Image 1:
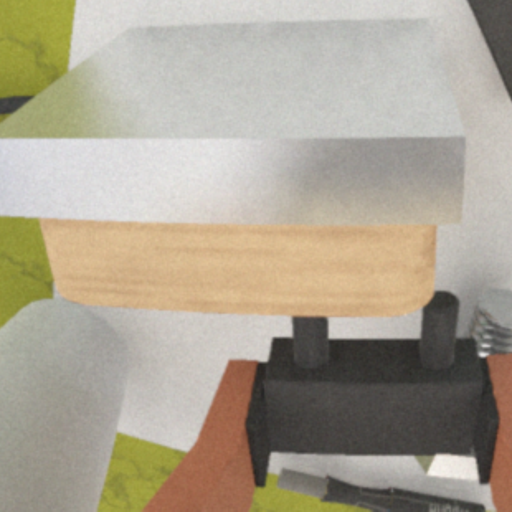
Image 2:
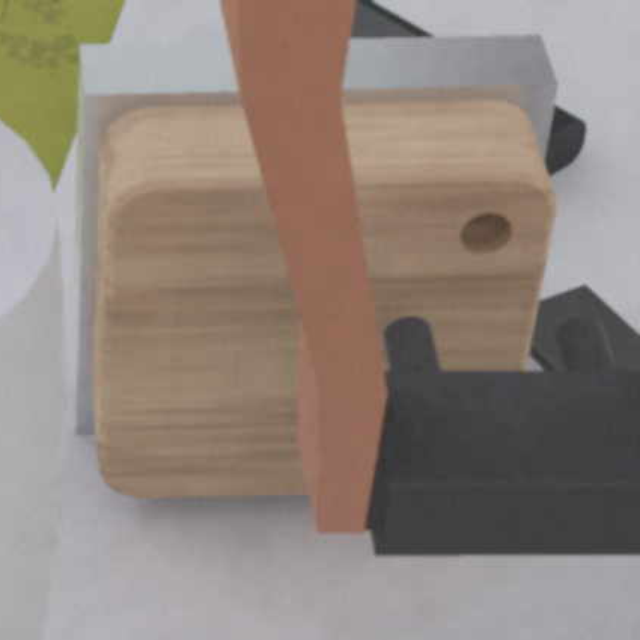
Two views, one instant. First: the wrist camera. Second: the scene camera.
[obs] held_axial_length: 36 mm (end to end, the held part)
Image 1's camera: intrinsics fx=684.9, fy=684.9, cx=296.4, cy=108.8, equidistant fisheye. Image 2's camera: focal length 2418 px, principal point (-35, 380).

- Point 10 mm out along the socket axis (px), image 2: (412, 281)
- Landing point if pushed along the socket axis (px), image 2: (479, 284)
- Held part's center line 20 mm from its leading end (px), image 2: (518, 432)
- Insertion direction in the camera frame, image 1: [-0.05, -0.94, -0.34]
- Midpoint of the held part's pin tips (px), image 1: (375, 299)
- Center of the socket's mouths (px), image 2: (400, 235)

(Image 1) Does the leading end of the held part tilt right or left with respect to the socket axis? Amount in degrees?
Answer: 1° right
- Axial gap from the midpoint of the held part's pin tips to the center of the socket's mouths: 10 mm
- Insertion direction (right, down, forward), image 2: [-0.02, -0.67, 0.75]

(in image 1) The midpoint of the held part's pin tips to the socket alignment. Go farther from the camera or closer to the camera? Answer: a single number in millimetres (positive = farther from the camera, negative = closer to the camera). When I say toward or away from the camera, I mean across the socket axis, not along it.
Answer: -8
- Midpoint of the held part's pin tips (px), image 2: (492, 331)

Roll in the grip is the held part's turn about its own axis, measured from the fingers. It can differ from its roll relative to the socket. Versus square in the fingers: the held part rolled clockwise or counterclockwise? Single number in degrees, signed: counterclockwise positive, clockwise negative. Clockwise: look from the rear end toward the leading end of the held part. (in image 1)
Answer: +1
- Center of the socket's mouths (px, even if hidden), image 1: (299, 282)
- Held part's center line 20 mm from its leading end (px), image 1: (373, 379)
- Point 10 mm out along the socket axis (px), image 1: (302, 330)

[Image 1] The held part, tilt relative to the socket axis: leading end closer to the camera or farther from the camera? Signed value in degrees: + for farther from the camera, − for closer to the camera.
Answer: -1
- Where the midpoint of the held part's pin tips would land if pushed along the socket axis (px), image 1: (375, 252)

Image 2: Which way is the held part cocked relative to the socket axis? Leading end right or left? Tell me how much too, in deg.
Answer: 1° right

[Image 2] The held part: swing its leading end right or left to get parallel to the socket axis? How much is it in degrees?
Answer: 1° left
